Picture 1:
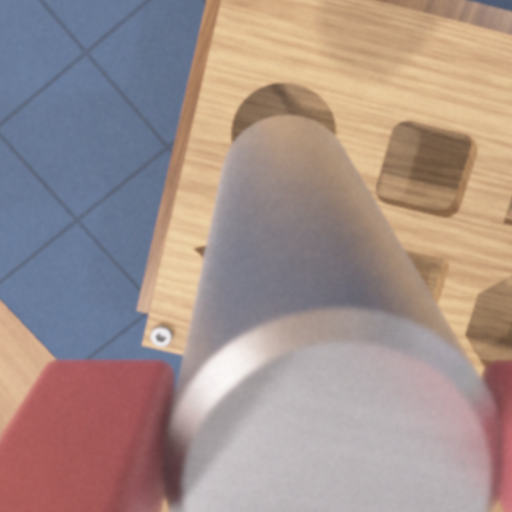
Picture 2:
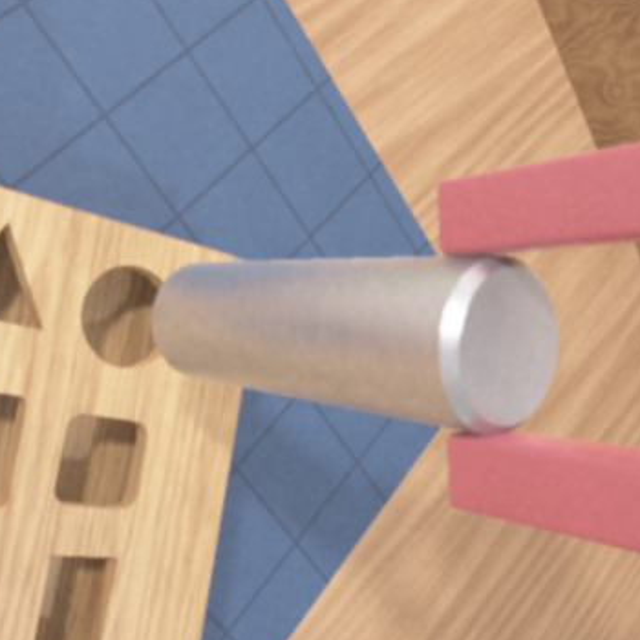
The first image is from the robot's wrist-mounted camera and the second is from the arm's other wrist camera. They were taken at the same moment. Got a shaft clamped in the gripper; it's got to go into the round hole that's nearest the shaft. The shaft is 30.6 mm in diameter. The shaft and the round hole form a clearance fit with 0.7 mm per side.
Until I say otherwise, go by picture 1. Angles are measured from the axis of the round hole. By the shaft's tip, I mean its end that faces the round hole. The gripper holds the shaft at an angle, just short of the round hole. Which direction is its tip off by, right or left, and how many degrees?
Left, 3 degrees
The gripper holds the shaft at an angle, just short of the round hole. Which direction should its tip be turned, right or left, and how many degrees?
Right, 3 degrees
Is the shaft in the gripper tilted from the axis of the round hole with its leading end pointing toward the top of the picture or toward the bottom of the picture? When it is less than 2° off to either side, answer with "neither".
neither
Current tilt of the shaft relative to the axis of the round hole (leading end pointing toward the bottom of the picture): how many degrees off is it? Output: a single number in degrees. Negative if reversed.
1
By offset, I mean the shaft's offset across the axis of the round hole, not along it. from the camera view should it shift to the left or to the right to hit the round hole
to the left
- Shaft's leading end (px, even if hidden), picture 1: (286,177)
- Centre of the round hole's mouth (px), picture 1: (284,134)
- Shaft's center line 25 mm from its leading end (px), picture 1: (292,211)
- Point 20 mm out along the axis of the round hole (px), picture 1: (283,151)
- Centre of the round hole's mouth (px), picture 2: (130,316)
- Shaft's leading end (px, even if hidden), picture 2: (199,319)
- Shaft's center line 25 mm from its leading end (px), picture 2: (254,324)
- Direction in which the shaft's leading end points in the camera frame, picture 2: [-0.59, -0.03, 0.81]
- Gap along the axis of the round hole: 43 mm
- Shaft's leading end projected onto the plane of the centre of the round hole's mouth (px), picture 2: (129,320)
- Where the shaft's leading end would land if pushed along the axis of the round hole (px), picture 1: (287,136)
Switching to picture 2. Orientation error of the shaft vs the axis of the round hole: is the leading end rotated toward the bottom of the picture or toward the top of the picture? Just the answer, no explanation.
Up
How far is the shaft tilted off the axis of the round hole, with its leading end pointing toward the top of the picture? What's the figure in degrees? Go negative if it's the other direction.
3
